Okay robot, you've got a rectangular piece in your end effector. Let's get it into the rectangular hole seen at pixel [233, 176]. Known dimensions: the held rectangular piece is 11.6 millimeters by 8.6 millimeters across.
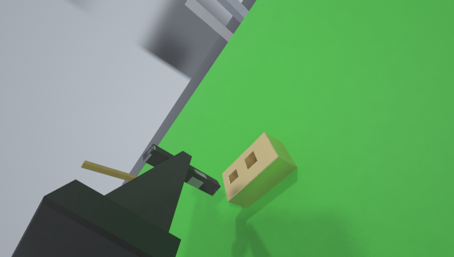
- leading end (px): [215, 188]
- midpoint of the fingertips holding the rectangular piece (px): [178, 167]
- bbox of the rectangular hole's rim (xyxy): [228, 169, 238, 184]
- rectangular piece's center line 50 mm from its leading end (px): [171, 164]
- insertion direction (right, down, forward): [0.76, 0.43, 0.49]
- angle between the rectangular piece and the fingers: 63°
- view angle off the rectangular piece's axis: 50°
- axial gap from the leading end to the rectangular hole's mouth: 11 mm
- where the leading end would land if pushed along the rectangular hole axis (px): [224, 191]
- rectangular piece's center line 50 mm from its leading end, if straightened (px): [165, 171]
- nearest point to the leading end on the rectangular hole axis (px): [223, 172]

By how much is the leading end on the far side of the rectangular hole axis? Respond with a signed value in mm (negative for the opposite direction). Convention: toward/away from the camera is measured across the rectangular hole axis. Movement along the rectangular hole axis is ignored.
5

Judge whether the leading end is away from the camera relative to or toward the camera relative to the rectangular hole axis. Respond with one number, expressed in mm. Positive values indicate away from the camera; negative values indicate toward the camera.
5

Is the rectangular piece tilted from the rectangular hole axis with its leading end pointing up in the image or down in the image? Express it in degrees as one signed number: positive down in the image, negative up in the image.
7

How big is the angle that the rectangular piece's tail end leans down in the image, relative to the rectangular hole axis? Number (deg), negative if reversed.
-7

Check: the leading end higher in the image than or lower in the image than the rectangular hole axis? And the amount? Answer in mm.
lower, 16 mm

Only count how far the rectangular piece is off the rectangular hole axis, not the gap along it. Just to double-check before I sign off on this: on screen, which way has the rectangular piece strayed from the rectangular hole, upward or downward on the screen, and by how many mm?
Downward, 16 mm

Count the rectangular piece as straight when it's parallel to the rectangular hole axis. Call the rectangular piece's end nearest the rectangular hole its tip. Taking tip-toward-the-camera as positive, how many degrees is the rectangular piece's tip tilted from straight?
-7 degrees

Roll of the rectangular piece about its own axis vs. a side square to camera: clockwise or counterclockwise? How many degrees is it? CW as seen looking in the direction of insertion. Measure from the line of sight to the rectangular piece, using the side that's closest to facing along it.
Can't tell exactly from this view: probably between 32° clockwise and 0°. A closer look or another angle would help.

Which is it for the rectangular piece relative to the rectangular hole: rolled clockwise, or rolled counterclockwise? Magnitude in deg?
Unclear from this view: probably between 0° and 32° counterclockwise. A closer look or another angle would help.
